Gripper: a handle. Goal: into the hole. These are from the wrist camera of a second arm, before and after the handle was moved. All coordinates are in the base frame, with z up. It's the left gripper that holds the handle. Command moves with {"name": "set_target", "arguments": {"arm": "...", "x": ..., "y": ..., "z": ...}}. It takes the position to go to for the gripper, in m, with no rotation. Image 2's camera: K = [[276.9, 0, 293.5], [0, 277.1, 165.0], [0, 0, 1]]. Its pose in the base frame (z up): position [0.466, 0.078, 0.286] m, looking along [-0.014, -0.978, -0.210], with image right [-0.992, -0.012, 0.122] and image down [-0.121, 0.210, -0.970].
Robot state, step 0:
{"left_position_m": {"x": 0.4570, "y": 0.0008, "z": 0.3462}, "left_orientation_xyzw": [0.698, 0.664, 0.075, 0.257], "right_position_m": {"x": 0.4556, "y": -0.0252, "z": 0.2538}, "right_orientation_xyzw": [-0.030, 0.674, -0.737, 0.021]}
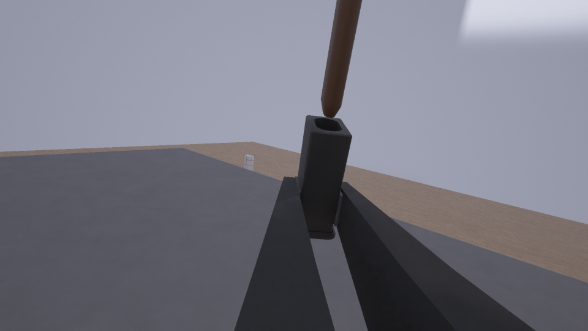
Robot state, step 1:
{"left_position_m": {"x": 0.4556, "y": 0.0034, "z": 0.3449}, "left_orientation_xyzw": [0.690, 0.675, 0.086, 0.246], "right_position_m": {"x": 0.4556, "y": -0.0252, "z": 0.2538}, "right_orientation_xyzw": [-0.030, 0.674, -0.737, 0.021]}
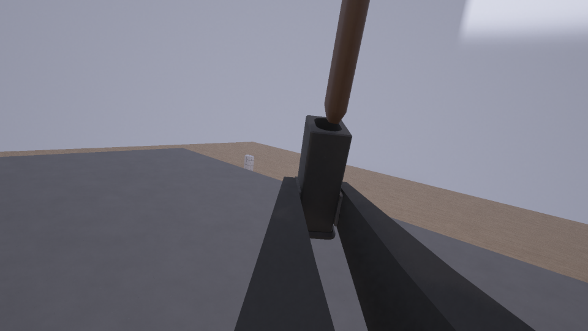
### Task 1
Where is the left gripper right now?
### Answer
{"x": 0.4556, "y": 0.0034, "z": 0.3449}

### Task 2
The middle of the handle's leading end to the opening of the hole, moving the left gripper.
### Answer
{"name": "set_target", "arguments": {"arm": "left", "x": 0.4569, "y": 0.0018, "z": 0.3434}}
